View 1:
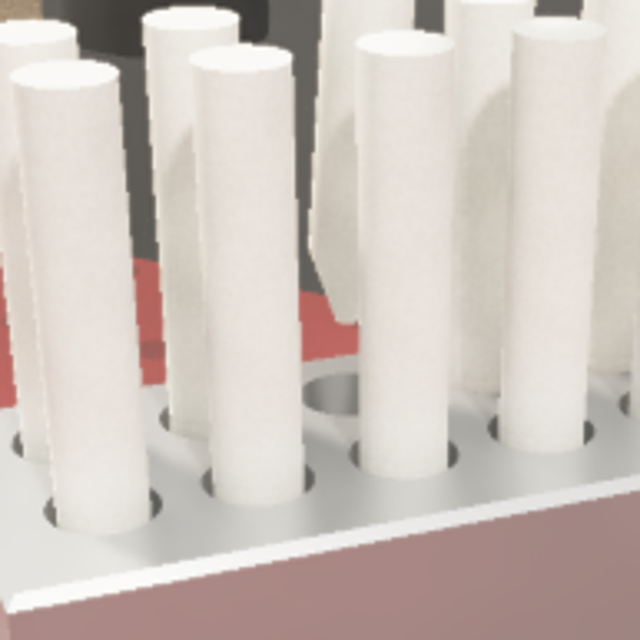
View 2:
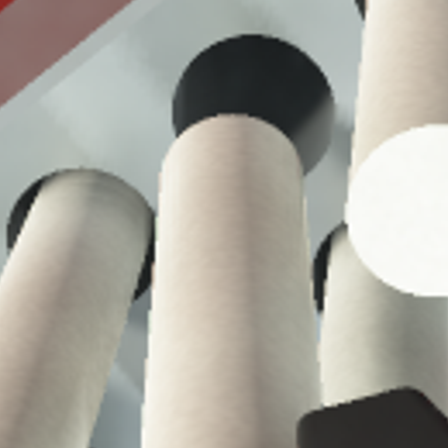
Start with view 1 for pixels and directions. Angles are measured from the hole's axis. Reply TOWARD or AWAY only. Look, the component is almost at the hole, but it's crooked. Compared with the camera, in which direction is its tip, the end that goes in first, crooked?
AWAY
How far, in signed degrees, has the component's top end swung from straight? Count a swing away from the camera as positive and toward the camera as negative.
-2.0°
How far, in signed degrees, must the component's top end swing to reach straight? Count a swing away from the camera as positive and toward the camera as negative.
+2.0°
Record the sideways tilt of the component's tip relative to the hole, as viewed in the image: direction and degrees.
Left, 4.5°
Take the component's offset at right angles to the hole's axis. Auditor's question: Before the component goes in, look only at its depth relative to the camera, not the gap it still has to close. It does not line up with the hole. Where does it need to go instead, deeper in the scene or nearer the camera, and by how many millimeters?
Nearer the camera, 2 mm
